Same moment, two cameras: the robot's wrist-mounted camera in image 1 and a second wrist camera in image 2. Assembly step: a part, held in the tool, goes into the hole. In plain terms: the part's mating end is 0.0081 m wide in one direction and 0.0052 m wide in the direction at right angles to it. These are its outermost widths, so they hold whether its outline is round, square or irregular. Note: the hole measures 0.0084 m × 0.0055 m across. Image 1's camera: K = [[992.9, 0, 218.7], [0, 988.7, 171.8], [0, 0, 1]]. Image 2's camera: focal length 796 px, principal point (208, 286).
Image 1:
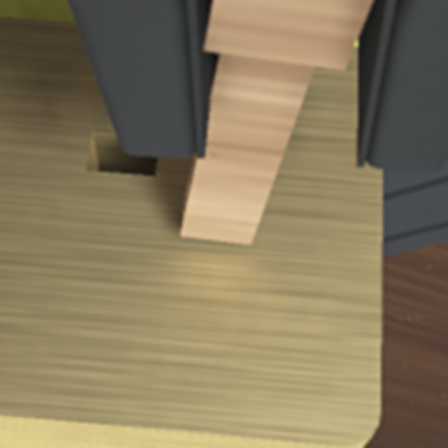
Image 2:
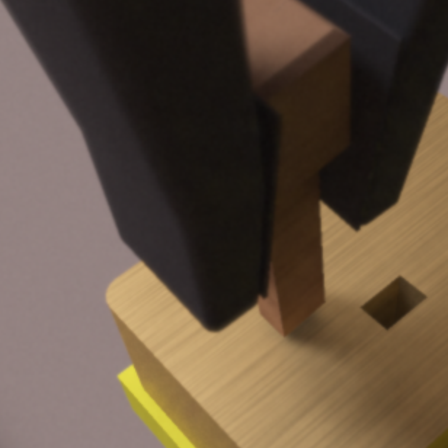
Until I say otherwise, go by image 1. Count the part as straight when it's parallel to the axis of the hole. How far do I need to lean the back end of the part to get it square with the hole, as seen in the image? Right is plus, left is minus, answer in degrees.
-6°
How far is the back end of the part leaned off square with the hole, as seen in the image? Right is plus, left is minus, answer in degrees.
6°
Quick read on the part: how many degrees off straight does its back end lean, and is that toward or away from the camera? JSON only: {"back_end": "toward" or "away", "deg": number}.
{"back_end": "away", "deg": 4}
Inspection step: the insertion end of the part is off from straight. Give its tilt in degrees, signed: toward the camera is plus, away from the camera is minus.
4°
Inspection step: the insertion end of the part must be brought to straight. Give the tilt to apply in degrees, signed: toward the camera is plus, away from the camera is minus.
-4°
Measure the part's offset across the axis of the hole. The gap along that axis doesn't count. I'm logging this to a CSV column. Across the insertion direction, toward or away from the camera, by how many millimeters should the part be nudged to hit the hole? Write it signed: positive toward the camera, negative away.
-10
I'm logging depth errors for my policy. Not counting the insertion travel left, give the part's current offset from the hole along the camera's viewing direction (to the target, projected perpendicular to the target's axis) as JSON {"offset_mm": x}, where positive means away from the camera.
{"offset_mm": -10}
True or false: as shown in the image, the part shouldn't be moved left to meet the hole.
False
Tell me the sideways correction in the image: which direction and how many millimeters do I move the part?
Left, 11 mm
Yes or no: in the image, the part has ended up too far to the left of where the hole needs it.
No
